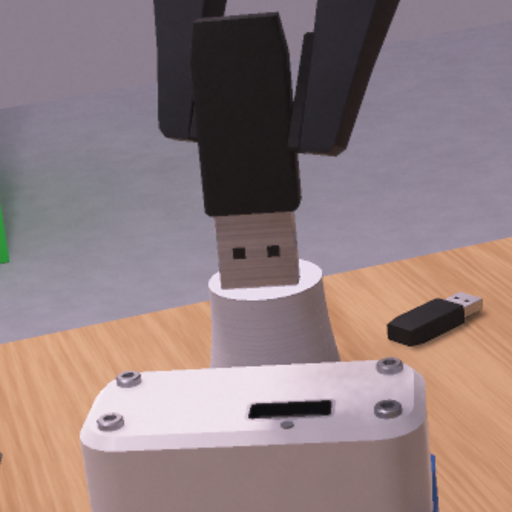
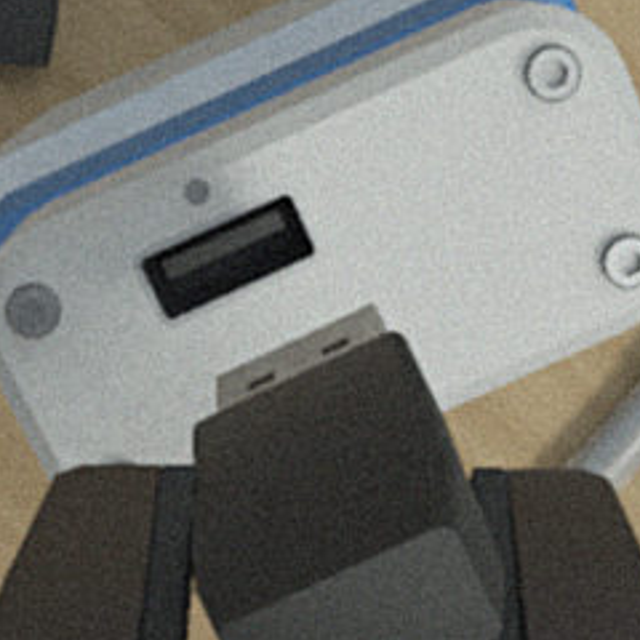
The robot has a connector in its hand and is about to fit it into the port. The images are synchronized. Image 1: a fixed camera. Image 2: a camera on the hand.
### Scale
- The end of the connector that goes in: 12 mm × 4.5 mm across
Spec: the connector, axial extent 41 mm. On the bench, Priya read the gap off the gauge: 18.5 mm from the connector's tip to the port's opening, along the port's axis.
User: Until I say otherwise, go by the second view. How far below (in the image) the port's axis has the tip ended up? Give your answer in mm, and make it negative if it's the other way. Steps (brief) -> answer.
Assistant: Tip at (308, 366), port at (228, 257)
Gap along the axis ≈ 18.5 mm
Pushed straight in, it lands at (302, 315)
Its miss has a component of 59.0 px toward the bottom of the picture
Scale that way ≈ 12.97 px/mm
Offset = 59.0 / 12.97 = 4.5 mm
Answer: 4.5

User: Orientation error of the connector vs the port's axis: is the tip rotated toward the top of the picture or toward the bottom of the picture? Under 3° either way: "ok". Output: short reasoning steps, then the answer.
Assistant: Tip at (308, 366)
30 mm back along its center line: (342, 539)
If it were straight, that would be at (320, 489)
The difference has a component of 51.9 px toward the bottom of the picture
At about 18.14 px/mm, that's 51.9 / 18.14 = 2.9 mm
Its tail end leans asin(2.9 / 30) = 6° that way, so its tip points toward the top of the picture
Answer: Up

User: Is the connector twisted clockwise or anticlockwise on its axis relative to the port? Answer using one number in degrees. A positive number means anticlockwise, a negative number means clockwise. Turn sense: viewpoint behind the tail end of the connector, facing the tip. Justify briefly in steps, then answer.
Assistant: Across its tip, its midline runs from (228, 404) to (388, 329)
Matched to the port, that would run from (227, 403) to (388, 330)
So it's rolled about 1° anticlockwise
Answer: 1

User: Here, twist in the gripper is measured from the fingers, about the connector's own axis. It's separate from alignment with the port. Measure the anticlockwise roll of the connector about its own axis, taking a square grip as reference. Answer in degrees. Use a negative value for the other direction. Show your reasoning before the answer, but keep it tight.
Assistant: Across its tip, its midline runs from (228, 404) to (388, 329)
Square in the fingers, that would run from (219, 368) to (396, 365)
So it's rolled about 26° anticlockwise
Answer: 26

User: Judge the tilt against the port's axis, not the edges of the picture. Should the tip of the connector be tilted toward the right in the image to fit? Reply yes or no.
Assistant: yes

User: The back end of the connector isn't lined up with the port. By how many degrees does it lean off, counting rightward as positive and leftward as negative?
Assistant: +2°

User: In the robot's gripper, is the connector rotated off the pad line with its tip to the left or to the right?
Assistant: Left

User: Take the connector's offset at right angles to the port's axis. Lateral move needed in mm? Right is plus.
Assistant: -5.6 mm

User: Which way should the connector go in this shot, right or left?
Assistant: It should go left.
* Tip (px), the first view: (260, 284)
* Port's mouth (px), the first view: (290, 409)
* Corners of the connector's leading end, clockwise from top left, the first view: (224, 282), (300, 278), (298, 285), (220, 290)
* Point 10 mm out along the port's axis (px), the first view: (283, 350)
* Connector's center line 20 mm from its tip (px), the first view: (249, 157)
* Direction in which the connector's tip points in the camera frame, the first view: [0.09, 0.97, 0.20]
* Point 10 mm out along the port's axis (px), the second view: (225, 279)
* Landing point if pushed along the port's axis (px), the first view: (273, 392)
